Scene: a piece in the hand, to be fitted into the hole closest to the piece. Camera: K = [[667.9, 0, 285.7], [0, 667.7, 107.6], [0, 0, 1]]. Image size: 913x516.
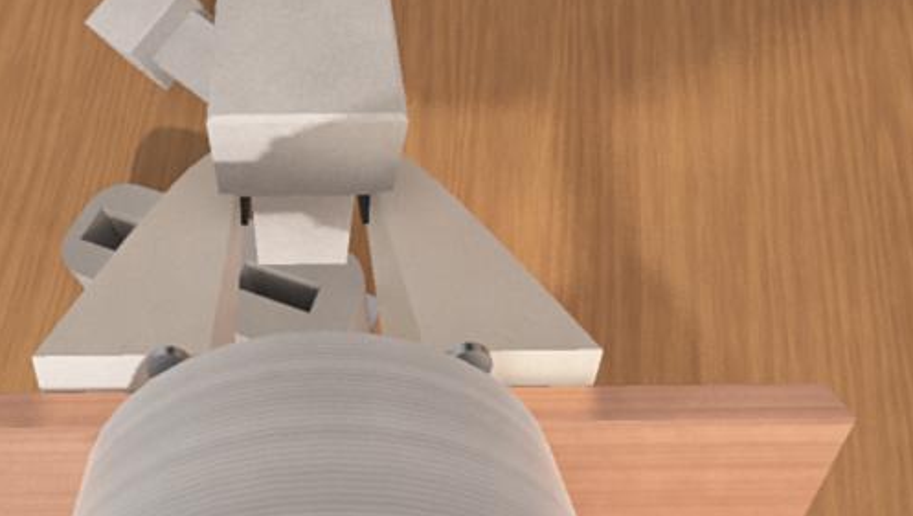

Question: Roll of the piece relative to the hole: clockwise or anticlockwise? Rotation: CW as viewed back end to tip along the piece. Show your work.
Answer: Across its tip, its midline runs from [262, 251] to [340, 250]
Matched to the hole, that would run from [266, 236] to [338, 265]
So it's rolled about 24° anticlockwise
Answer: Anticlockwise
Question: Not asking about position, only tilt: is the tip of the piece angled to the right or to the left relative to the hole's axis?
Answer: Left
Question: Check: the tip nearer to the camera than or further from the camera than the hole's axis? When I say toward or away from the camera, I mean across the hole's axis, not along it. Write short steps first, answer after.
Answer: Tip at [301, 250], hole at [276, 285]
Gap along the axis ≈ 9.9 mm
Pushed straight in, it lands at [306, 268]
Its miss has a component of 7.4 px further from the camera
Scale that way ≈ 3.14 px/mm
Offset = 7.4 / 3.14 = 2.4 mm
Answer: Further
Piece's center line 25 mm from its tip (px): [302, 206]
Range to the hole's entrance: 19.7 cm
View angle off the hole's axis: 29°
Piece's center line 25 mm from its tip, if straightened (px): [288, 200]
